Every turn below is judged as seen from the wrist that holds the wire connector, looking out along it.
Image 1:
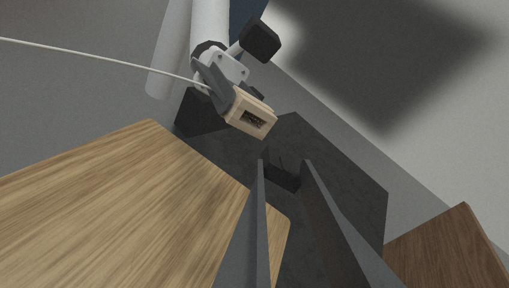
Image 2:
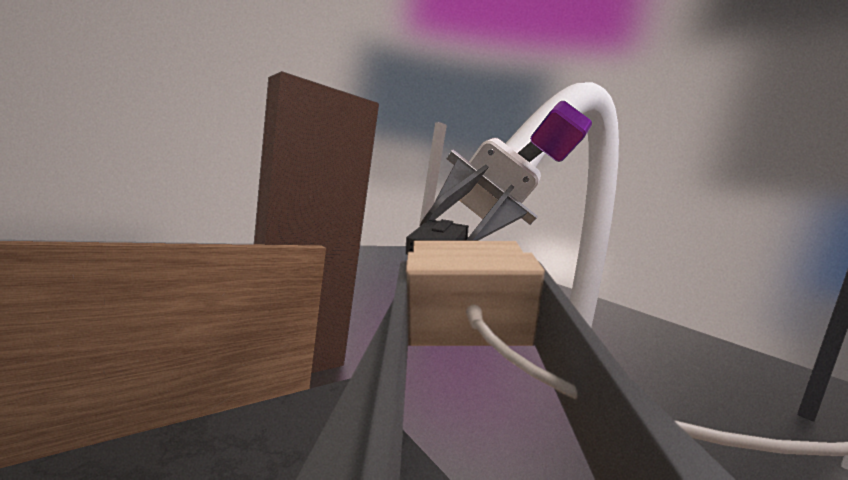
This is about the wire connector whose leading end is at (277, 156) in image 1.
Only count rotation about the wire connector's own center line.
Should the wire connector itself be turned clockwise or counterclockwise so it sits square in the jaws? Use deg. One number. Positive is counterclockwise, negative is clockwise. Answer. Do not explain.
32
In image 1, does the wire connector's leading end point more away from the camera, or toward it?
away
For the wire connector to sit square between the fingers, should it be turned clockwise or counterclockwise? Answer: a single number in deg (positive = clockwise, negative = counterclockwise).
-32
